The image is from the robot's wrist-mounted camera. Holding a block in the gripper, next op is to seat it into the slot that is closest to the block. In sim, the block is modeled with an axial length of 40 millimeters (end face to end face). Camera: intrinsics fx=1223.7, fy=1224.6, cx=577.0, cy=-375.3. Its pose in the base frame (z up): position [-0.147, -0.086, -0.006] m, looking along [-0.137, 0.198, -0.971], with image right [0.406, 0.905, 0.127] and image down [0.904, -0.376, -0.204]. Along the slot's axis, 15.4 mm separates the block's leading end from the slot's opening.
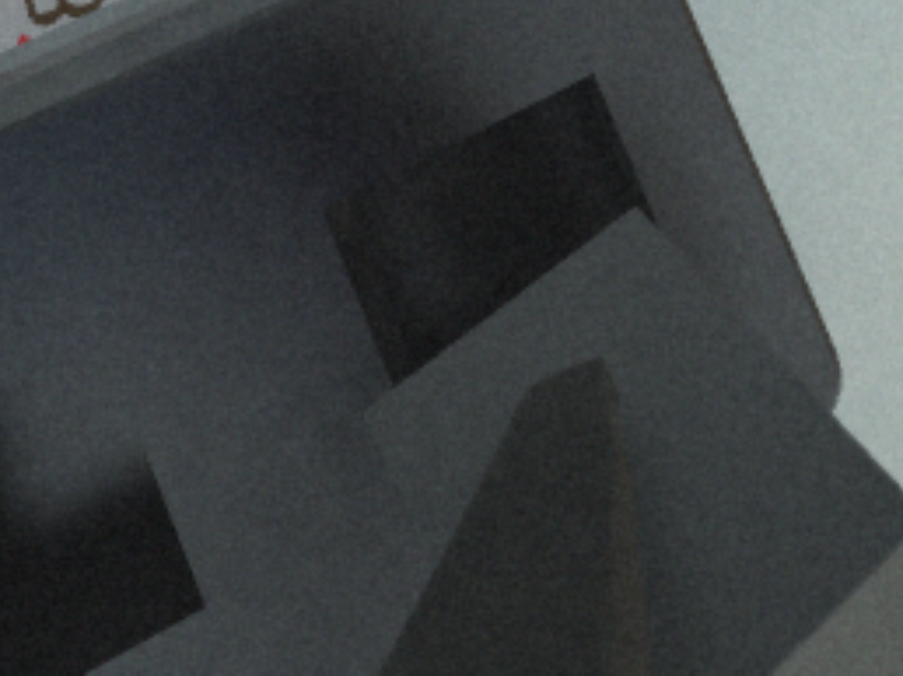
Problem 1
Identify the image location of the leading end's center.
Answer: (554, 413)
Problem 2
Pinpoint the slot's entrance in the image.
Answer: (518, 279)
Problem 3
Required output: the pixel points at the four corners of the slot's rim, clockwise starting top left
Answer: (321, 209), (593, 73), (709, 347), (438, 499)
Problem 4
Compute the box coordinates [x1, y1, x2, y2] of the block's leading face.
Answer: [362, 205, 714, 623]
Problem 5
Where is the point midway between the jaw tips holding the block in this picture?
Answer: (682, 618)
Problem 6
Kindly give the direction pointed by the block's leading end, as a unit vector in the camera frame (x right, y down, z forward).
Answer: [-0.49, -0.16, 0.85]
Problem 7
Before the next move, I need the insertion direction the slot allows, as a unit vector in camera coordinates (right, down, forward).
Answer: [-0.16, 0.13, 0.98]
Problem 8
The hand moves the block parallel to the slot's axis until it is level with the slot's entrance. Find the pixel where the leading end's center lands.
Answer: (534, 344)
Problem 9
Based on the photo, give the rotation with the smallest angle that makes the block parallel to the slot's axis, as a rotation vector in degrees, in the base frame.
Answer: [13, -23, -1]
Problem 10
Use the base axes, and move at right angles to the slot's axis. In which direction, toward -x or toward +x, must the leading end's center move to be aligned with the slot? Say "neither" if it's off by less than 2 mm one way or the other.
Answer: -x
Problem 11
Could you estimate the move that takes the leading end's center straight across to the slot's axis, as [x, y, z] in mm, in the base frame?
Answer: [-7.0, 1.0, 0.6]
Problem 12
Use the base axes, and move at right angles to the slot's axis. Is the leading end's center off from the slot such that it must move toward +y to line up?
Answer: Yes
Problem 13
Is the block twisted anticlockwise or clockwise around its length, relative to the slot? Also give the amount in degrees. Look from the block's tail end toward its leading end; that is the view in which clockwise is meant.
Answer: 2° anticlockwise
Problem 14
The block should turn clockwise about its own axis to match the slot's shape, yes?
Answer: Yes
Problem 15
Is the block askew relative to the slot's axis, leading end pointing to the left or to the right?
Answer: Left
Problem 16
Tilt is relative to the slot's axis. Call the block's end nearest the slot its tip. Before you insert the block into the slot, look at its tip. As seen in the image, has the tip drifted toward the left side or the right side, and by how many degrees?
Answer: The left side, 15 degrees
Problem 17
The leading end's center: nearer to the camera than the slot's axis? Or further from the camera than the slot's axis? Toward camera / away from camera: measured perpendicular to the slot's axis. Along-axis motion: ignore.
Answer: Further
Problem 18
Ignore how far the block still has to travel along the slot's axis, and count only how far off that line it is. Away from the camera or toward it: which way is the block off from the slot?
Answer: away
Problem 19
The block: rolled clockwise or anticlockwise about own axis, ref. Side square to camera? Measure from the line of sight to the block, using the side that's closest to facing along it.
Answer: Clockwise
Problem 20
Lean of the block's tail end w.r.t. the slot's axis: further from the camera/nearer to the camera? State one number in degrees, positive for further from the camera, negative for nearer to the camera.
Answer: 22
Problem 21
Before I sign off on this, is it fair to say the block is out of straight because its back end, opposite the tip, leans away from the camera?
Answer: Yes
